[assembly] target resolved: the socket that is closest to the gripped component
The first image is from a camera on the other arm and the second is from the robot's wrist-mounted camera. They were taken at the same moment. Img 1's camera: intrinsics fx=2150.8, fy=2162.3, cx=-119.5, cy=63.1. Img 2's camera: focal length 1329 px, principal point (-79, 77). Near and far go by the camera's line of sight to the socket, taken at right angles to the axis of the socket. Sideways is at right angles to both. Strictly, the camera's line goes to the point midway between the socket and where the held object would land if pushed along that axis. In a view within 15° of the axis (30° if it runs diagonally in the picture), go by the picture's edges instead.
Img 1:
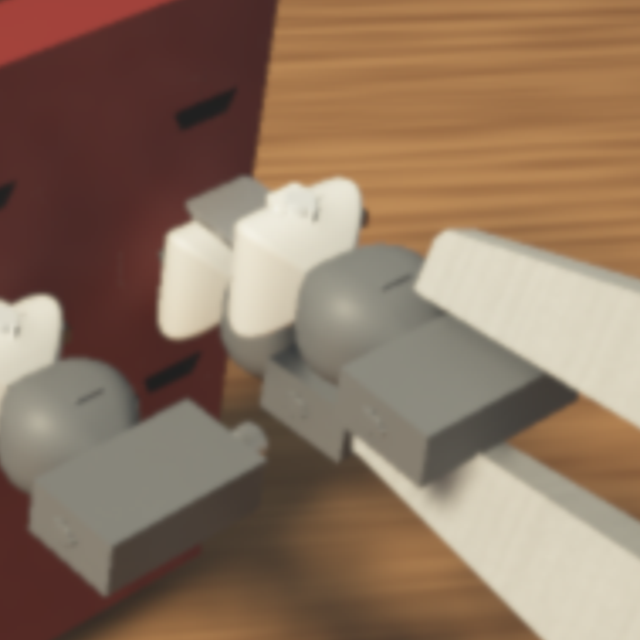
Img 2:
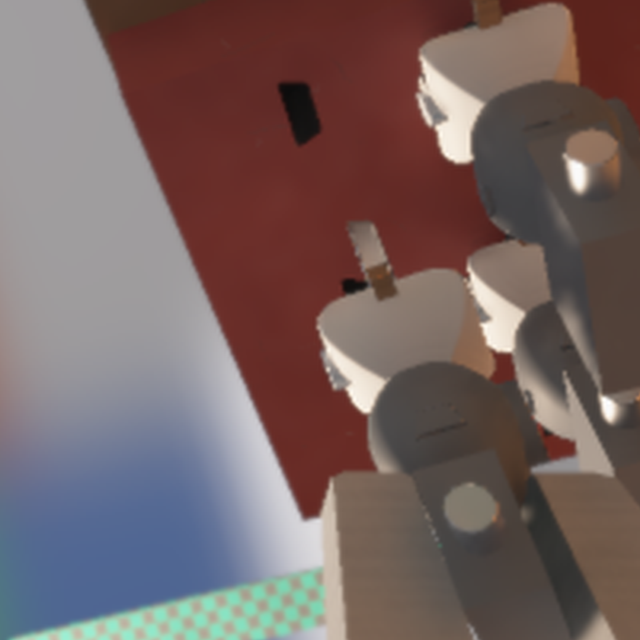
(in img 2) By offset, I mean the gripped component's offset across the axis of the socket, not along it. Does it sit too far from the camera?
Yes.
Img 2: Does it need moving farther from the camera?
No.
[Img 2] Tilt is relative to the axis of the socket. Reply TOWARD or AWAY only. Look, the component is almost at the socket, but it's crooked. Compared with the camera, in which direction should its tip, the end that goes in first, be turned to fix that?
AWAY
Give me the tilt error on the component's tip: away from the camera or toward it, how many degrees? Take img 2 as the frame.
Toward the camera, 4°
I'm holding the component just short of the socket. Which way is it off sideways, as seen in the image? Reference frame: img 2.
Right.
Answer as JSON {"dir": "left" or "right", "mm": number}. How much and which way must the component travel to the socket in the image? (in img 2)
{"dir": "left", "mm": 1.5}
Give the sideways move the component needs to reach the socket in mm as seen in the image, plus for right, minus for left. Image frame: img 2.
-1.5 mm
